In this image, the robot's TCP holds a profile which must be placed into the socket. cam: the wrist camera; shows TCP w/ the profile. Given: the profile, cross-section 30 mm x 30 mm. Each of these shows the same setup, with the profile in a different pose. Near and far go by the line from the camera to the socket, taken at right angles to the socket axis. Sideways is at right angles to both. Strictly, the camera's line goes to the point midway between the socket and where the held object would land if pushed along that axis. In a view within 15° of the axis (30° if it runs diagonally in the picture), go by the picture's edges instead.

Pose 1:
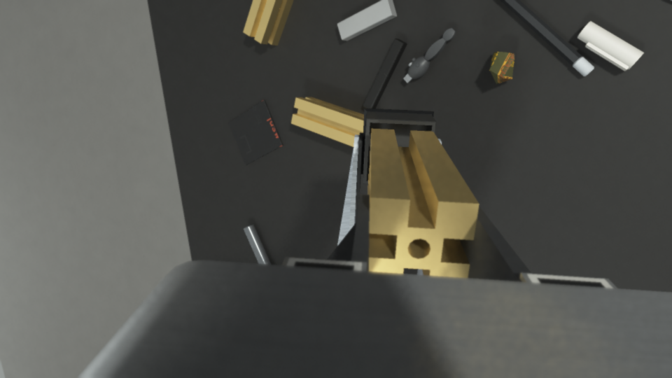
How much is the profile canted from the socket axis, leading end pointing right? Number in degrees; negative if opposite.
0
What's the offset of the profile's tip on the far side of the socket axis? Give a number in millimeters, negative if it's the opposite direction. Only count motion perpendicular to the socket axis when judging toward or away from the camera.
0.0
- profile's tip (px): (399, 159)
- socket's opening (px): (398, 153)

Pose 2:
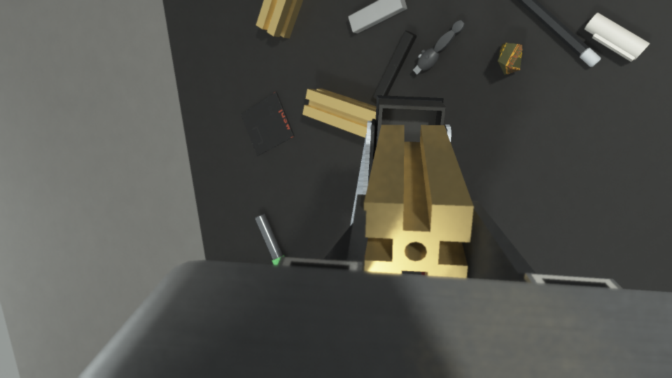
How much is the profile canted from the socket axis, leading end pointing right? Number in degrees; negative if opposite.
3
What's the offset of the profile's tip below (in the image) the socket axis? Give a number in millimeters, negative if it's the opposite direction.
2.4
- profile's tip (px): (411, 154)
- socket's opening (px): (409, 138)

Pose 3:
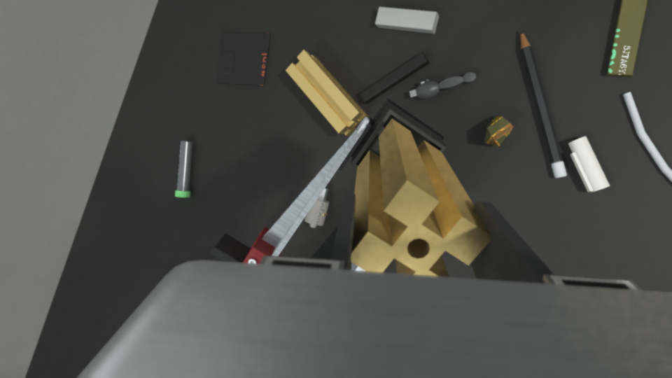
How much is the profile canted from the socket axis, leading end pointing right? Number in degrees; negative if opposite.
0
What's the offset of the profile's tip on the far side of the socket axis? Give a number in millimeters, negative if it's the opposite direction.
-0.6
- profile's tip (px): (398, 159)
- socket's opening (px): (398, 156)

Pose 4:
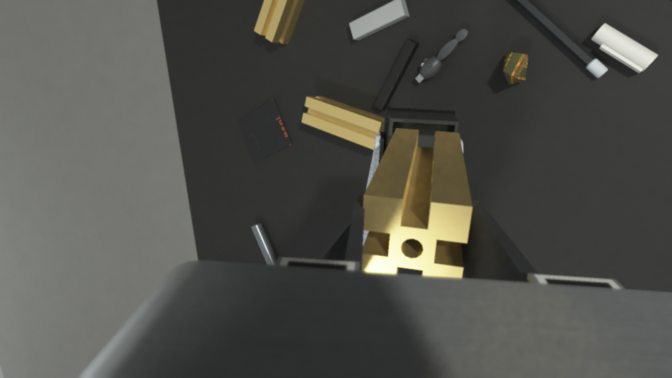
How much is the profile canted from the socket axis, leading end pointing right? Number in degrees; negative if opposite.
8
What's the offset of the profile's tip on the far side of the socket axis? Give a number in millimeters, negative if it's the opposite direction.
0.0
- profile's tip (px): (424, 160)
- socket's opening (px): (420, 153)

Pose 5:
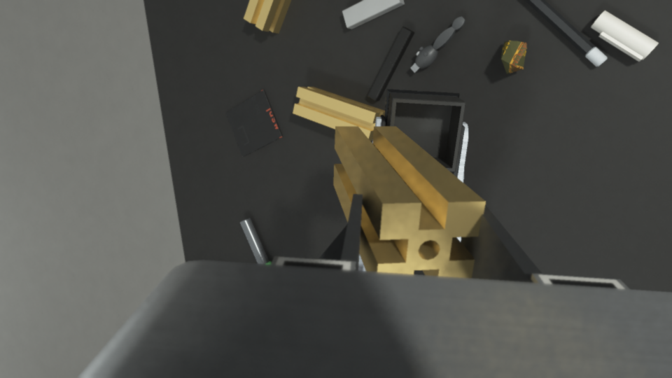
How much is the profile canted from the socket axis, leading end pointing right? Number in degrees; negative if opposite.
-11
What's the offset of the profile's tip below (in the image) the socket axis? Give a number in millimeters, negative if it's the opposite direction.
9.1
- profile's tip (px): (364, 155)
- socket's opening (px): (424, 136)

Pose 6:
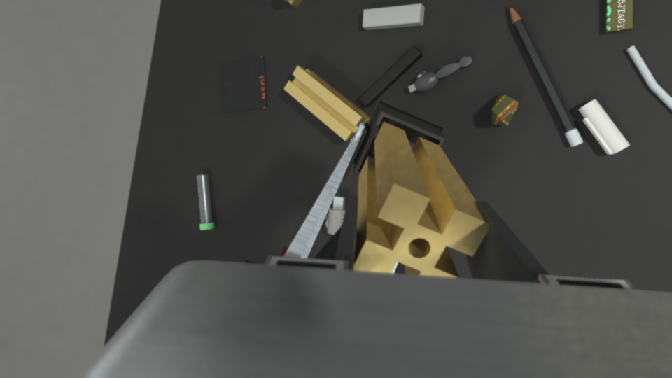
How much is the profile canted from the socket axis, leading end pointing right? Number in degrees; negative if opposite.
0
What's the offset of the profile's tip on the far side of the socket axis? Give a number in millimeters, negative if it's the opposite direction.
0.1
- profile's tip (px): (398, 160)
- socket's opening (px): (398, 156)

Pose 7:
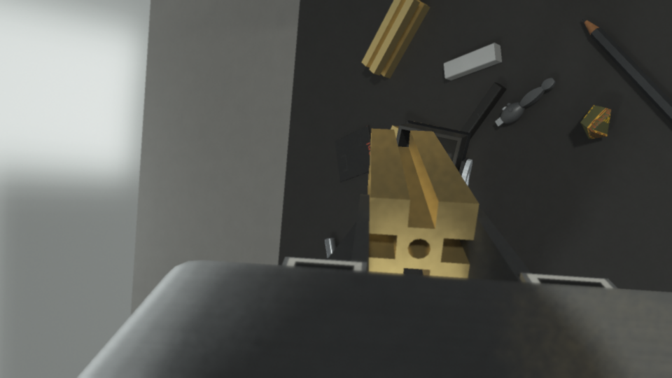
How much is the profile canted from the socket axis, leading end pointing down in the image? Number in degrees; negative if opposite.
-16
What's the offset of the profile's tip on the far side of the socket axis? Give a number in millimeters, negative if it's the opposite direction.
2.0
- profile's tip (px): (399, 159)
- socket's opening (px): (422, 162)

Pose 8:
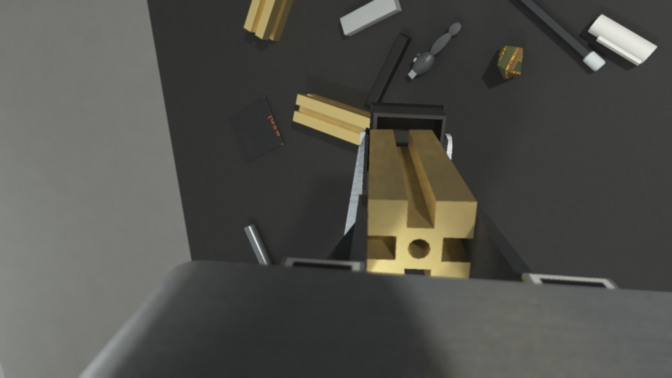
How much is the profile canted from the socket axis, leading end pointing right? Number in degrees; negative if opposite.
0
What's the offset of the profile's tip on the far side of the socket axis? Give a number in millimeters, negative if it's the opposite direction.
3.3
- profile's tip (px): (399, 159)
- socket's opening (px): (407, 149)
